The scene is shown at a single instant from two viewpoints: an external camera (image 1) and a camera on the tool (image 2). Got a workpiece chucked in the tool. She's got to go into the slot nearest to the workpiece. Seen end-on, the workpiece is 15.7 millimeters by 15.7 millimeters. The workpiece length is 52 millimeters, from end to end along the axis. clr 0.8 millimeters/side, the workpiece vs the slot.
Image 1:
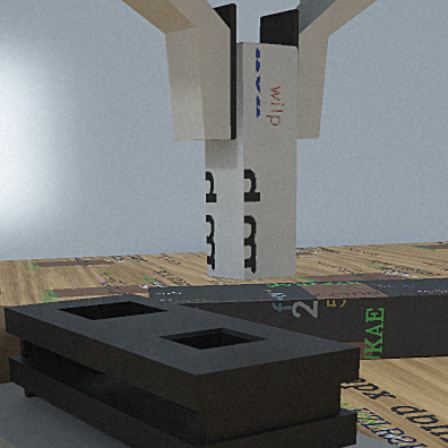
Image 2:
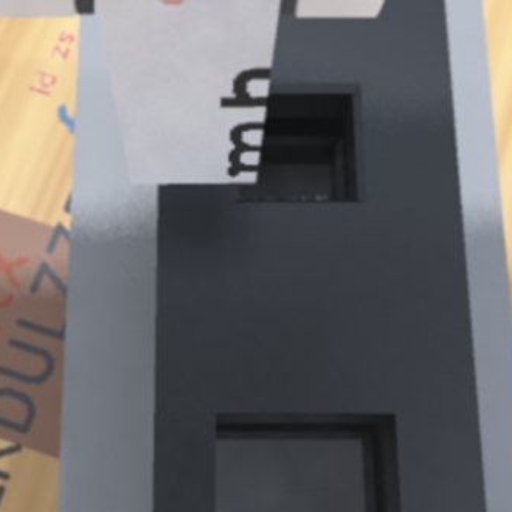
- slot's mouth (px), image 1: [212, 338]
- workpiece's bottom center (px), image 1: [251, 276]
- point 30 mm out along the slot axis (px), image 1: [210, 208]
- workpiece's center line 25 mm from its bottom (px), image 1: [250, 171]
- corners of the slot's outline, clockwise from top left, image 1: [163, 336], [222, 328], [263, 339], [201, 348]
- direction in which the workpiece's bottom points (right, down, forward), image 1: [0.02, 0.96, 0.28]
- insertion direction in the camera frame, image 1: [0.02, 0.95, 0.31]
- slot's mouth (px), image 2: [297, 141]
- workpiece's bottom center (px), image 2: [192, 127]
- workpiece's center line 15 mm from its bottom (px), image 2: [190, 58]
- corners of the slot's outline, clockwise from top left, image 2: [238, 89], [354, 89], [359, 196], [239, 195]
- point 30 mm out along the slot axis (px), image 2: [330, 1]
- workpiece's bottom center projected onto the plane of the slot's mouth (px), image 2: [193, 174]
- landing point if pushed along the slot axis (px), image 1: [250, 327]
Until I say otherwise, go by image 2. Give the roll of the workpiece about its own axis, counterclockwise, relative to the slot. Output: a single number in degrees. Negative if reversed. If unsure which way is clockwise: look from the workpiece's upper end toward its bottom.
1
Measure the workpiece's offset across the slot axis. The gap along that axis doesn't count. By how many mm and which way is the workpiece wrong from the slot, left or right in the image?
14.5 mm left
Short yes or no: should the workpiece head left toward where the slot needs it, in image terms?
No
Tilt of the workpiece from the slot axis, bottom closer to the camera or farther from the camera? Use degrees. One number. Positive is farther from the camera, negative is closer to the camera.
2
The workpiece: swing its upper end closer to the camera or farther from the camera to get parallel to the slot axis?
farther
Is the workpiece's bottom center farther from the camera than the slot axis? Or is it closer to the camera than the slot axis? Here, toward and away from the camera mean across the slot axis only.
closer
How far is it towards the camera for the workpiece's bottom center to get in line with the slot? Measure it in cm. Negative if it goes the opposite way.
-0.71
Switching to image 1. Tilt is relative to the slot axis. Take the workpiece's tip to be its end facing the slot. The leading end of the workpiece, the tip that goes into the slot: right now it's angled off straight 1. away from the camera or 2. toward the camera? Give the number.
2
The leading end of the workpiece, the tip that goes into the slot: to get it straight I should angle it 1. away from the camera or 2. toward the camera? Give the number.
1
